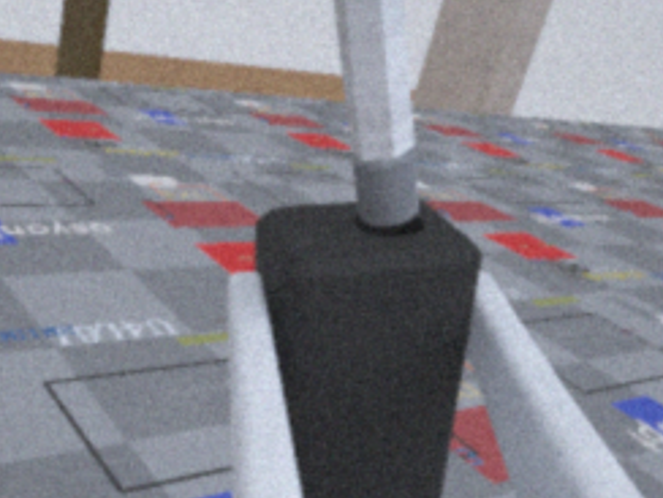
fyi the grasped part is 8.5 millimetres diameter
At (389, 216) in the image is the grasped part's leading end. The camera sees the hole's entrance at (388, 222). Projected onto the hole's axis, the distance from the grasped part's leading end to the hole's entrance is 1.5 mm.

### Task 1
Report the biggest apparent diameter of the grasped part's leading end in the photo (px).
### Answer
46
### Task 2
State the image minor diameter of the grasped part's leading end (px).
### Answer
22
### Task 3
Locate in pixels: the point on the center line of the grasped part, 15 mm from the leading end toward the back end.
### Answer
(379, 118)
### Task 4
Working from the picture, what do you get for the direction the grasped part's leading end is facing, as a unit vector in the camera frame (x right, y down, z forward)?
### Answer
[0.22, 0.80, 0.56]
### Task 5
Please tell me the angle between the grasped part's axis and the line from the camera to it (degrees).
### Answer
61
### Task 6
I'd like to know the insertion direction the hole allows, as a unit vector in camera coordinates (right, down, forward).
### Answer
[0.02, 0.87, 0.49]
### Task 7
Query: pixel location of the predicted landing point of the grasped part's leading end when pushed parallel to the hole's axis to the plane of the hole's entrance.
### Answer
(388, 226)
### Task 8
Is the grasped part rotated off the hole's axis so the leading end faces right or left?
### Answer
Right
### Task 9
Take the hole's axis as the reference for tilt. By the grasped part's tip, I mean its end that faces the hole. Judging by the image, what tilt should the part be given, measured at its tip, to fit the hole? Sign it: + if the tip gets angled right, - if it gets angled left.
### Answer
-10°
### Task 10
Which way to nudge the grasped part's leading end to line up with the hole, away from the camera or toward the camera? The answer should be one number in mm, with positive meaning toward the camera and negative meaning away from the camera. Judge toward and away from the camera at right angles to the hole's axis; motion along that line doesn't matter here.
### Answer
-1.5
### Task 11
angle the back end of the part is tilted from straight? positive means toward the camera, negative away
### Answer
+8°
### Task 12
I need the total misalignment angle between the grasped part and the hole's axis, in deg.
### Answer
13
